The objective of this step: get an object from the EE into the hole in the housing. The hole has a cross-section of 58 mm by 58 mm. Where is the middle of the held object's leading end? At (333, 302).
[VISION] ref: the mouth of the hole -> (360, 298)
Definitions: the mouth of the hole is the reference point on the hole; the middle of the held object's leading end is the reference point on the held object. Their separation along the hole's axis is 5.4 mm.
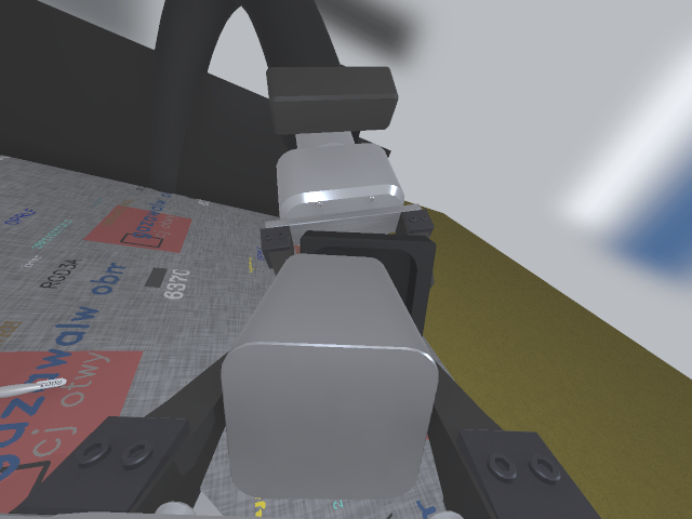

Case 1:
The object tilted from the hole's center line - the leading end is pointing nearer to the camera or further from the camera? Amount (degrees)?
0°
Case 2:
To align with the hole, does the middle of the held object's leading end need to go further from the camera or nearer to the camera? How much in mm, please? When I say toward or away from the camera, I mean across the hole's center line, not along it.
0.4 mm further
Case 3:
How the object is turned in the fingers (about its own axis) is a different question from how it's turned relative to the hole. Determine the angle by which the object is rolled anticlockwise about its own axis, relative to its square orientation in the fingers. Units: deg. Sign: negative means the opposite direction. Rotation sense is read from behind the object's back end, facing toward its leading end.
-1
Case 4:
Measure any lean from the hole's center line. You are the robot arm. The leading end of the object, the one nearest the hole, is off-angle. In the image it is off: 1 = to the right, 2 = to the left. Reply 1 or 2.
2
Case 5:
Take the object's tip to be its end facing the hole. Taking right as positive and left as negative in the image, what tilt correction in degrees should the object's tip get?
2°
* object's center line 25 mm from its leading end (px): (332, 329)
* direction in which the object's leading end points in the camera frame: [-0.03, -0.30, 0.95]
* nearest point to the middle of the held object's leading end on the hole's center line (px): (361, 303)
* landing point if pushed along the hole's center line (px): (333, 298)
